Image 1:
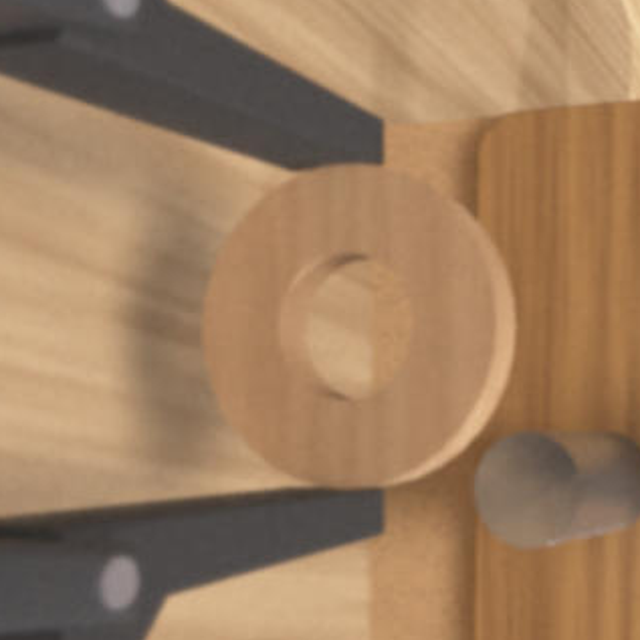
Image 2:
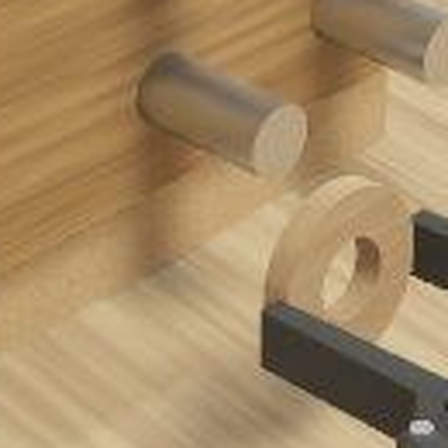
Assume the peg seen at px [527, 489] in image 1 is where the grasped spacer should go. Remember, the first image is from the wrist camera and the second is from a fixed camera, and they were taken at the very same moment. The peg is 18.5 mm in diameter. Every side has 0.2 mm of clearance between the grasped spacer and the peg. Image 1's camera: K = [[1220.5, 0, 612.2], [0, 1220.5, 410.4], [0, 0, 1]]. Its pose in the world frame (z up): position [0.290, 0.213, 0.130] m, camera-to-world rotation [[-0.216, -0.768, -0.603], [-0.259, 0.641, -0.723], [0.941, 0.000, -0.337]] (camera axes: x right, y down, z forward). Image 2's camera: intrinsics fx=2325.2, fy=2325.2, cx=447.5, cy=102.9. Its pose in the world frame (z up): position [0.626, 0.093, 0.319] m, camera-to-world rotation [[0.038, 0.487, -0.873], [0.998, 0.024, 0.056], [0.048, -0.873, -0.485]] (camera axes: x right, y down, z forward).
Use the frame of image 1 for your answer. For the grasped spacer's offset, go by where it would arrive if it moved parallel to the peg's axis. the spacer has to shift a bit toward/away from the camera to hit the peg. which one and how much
toward, 9 mm

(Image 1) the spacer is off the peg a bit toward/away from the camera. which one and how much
away, 9 mm

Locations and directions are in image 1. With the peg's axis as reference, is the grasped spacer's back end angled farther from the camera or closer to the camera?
closer

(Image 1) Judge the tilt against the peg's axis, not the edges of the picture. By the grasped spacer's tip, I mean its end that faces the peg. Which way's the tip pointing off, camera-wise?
Away from the camera.

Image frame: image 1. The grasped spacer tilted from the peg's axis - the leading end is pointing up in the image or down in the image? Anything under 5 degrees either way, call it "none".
none

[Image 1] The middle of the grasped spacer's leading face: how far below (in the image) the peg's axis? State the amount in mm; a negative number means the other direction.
-23

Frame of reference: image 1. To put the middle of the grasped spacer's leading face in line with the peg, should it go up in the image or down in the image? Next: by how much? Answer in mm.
down, 23 mm

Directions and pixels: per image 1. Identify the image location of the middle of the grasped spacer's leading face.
(369, 330)

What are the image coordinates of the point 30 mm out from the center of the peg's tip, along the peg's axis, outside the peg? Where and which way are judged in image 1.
(437, 499)

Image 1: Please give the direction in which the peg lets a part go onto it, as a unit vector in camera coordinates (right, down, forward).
[0.34, 0.02, 0.94]

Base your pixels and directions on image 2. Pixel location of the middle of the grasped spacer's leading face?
(327, 269)

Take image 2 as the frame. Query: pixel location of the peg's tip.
(280, 142)

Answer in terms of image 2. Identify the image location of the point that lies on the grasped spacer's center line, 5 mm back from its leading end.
(345, 276)

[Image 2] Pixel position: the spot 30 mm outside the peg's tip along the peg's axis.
(381, 189)

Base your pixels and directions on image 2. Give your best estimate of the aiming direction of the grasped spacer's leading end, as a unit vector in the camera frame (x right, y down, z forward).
[-0.78, -0.27, 0.56]

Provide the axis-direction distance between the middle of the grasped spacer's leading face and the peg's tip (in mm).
35 mm

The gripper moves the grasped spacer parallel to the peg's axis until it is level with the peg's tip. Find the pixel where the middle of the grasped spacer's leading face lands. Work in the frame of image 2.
(210, 211)

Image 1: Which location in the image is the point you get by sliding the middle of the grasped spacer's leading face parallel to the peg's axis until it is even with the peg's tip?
(481, 347)

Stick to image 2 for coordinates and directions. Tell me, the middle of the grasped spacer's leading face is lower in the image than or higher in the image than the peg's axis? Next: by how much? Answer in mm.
lower, 21 mm
